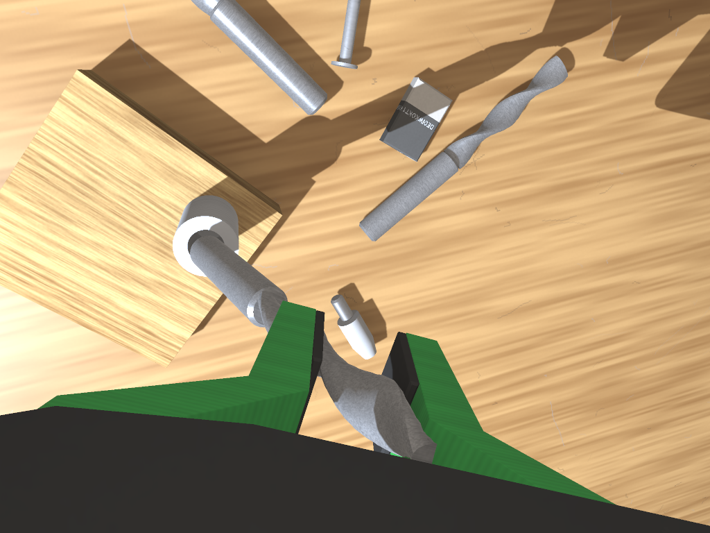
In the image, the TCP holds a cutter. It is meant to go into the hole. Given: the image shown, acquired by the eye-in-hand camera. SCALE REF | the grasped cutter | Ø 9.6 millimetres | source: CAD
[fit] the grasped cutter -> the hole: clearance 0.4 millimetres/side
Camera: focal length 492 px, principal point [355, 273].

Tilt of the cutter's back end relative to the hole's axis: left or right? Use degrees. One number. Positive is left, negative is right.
-20

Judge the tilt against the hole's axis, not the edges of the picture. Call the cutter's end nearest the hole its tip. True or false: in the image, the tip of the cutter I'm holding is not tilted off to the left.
False

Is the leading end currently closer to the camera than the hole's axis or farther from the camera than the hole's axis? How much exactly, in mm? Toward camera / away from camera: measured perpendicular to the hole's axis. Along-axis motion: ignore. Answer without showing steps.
farther, 0.3 mm
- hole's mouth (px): [206, 247]
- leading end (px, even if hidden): [206, 250]
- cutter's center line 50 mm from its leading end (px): [283, 321]
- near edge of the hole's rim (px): [208, 230]
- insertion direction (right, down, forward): [-0.22, -0.37, 0.90]
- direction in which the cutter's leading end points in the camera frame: [-0.55, -0.33, 0.77]
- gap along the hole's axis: 2.7 mm
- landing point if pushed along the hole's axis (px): [206, 247]
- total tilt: 21°
